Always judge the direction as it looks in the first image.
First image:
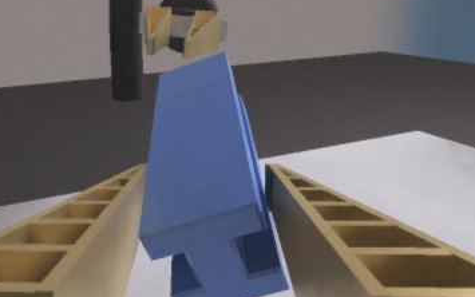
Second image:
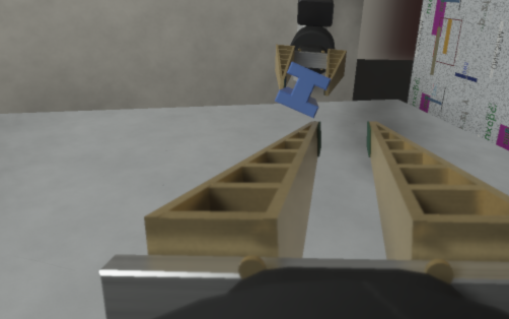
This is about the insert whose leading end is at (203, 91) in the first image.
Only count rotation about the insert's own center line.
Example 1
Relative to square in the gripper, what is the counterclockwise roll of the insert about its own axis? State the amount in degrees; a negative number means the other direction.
+19

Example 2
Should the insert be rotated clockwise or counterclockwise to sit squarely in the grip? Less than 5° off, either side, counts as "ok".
clockwise

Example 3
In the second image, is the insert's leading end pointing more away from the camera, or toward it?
toward
